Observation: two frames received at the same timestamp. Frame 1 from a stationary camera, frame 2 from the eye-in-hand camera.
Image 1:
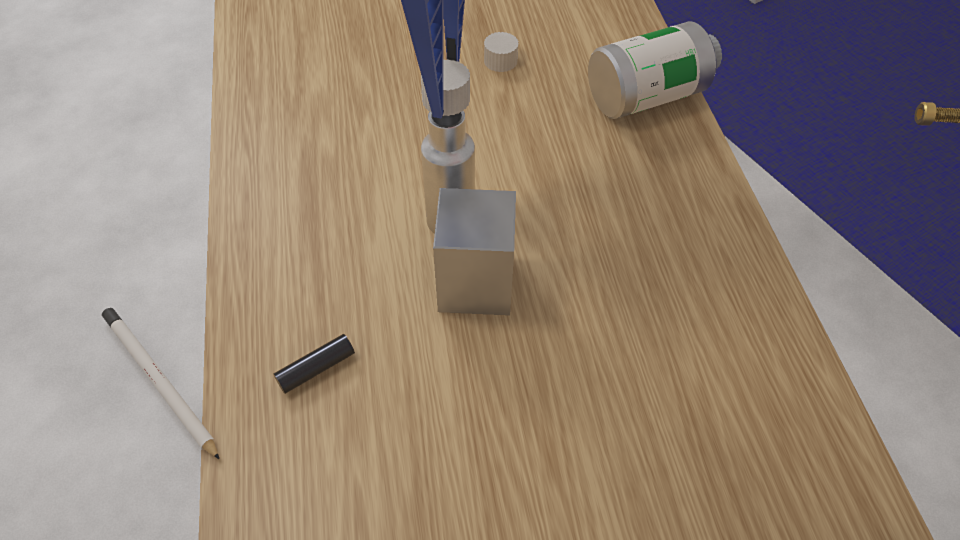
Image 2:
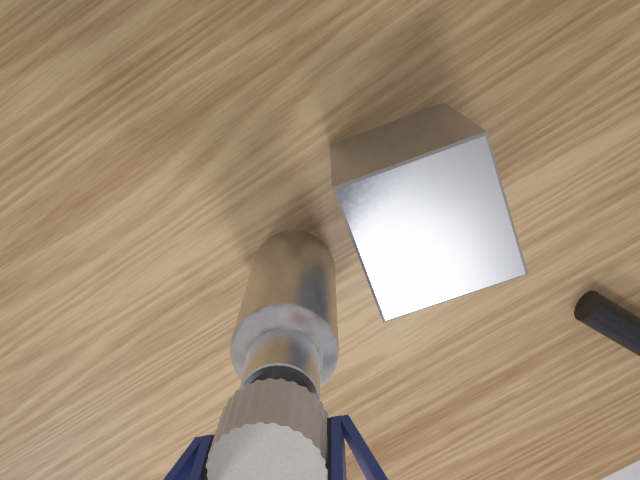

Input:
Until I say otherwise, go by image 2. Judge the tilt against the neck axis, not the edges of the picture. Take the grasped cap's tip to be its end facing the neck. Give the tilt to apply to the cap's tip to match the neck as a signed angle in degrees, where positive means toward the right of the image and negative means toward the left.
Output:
-2°

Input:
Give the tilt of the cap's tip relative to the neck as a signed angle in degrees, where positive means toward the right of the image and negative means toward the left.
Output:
+2°

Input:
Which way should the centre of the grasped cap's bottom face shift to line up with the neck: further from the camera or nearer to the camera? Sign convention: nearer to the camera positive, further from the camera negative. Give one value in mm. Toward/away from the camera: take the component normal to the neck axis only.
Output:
0.0

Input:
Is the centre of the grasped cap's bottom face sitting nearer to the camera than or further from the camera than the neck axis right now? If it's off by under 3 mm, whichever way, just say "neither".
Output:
neither

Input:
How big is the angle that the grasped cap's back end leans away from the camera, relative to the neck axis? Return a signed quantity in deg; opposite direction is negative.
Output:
0

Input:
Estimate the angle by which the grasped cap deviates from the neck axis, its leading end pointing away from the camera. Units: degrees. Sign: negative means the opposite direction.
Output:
0
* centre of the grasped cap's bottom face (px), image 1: (446, 100)
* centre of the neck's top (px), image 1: (446, 115)
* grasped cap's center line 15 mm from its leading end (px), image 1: (445, 76)
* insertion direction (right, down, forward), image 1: [0.00, 0.59, 0.81]
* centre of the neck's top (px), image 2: (278, 400)
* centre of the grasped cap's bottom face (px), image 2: (275, 426)
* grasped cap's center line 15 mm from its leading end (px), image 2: (267, 470)
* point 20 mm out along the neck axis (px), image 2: (272, 452)
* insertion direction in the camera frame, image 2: [0.00, -0.33, 0.95]
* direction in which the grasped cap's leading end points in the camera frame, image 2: [0.04, -0.33, 0.94]
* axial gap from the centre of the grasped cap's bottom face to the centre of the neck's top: 10.6 mm
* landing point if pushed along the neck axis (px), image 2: (278, 400)
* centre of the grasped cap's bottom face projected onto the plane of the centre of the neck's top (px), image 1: (446, 115)
